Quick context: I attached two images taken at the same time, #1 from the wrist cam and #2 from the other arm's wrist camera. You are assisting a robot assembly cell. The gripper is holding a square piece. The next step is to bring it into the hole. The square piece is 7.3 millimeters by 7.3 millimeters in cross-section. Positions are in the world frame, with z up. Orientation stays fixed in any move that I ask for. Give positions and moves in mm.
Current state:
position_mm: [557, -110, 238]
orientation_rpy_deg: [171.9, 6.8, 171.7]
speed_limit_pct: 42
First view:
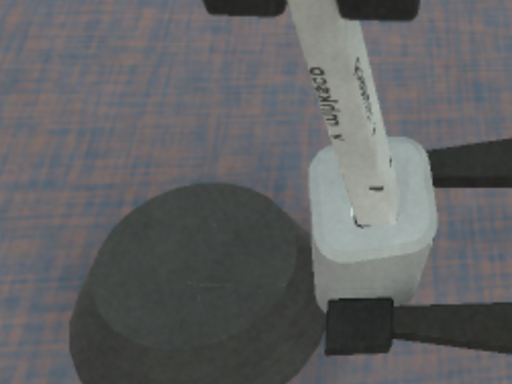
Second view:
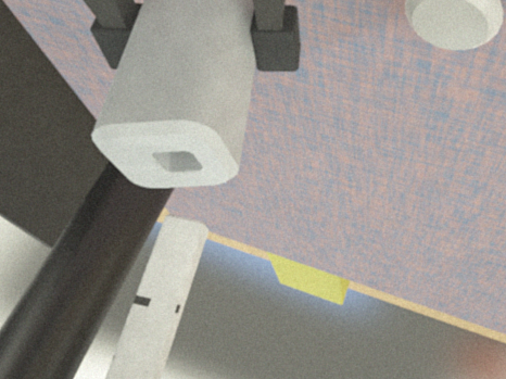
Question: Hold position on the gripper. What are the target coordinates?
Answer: [557, -110, 238]
